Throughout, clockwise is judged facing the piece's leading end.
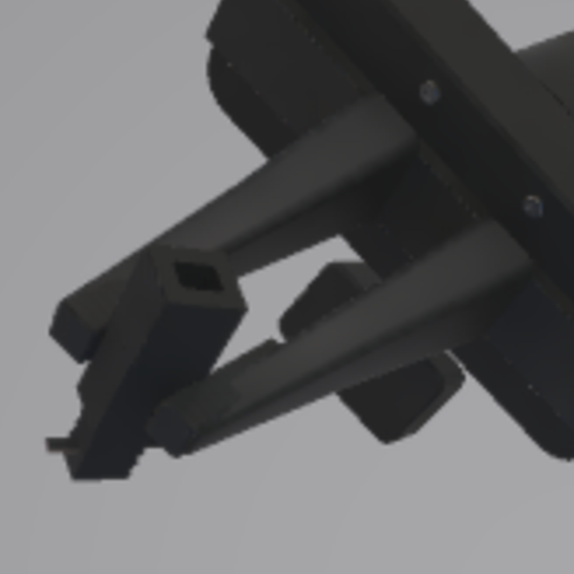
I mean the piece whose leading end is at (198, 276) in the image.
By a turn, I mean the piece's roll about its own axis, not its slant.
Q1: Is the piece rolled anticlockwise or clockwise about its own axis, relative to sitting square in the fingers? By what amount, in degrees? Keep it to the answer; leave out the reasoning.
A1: 30.1° clockwise
